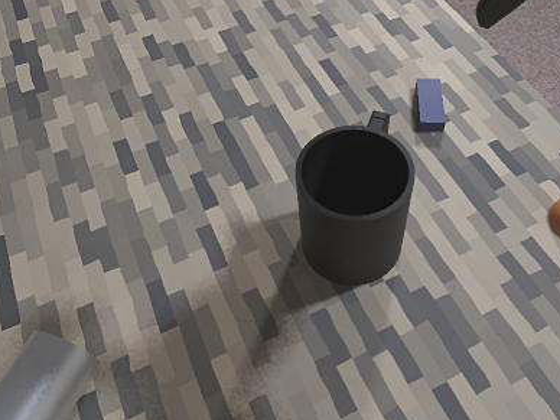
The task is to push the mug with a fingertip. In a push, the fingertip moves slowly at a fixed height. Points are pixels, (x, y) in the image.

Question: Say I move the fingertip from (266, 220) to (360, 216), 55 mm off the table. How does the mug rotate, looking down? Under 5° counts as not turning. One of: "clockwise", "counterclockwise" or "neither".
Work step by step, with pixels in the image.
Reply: In the image, it goes mostly right.
The center of mass is at (355, 205). Projected to the push's height, it's at (356, 187).
The push's line passes below the center of mass.
Pushing right, below the center of mass, turns it counterclockwise.
Answer: counterclockwise
